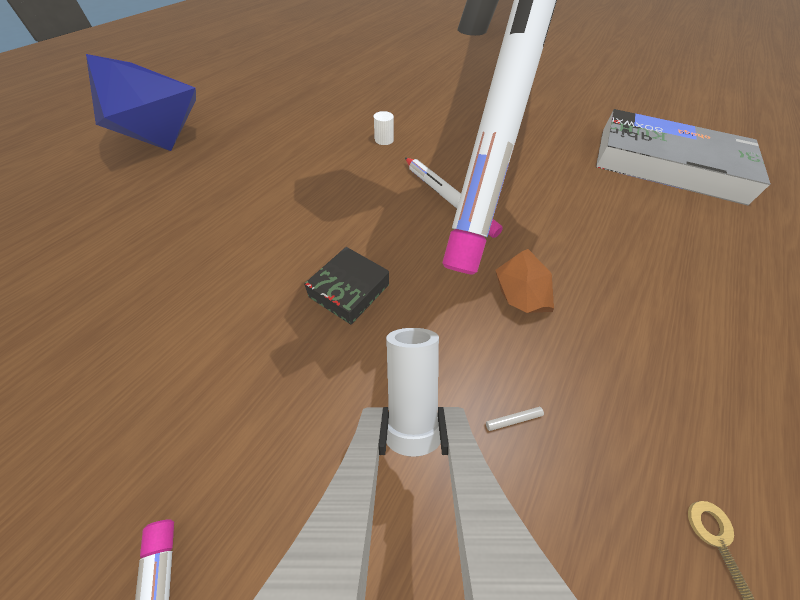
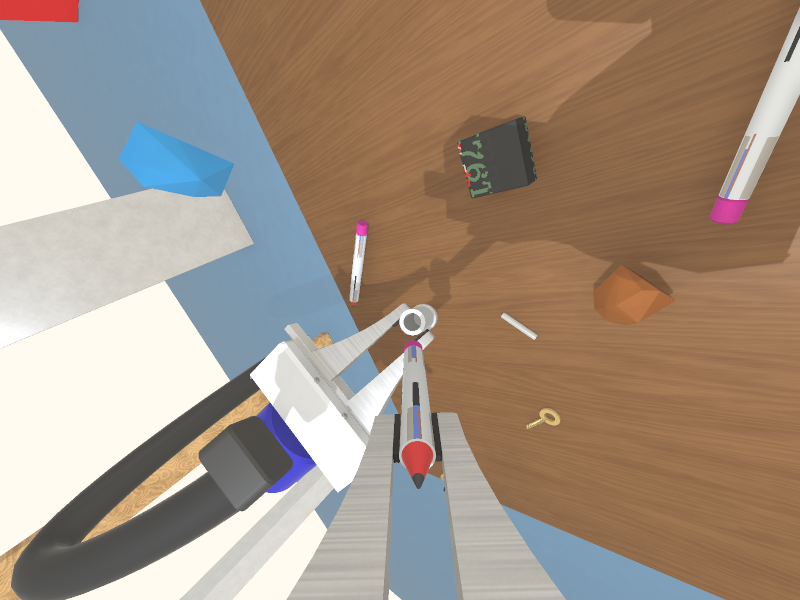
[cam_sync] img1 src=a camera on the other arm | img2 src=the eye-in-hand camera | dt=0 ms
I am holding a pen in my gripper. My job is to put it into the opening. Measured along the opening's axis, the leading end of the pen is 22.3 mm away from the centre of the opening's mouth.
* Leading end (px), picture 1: [458, 270]
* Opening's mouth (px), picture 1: [412, 336]
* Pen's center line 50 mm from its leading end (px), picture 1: [510, 87]
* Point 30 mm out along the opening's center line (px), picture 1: [411, 243]
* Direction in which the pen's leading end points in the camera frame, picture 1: [-0.25, 0.95, 0.19]
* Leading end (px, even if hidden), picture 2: [413, 348]
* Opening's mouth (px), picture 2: [412, 322]
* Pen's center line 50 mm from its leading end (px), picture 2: [414, 384]
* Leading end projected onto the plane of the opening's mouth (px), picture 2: [421, 342]
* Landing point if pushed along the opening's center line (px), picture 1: [456, 341]

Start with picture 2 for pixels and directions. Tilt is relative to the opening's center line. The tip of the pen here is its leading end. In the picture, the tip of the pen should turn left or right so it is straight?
right

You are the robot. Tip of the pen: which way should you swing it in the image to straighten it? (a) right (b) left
a

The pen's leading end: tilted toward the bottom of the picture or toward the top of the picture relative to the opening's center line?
Up

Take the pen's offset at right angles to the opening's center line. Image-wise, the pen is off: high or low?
Low

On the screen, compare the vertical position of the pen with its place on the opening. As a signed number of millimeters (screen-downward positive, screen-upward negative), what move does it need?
-12.9 mm

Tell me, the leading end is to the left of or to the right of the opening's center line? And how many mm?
Right, 6.0 mm

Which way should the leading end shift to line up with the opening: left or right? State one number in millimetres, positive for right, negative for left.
-6.0
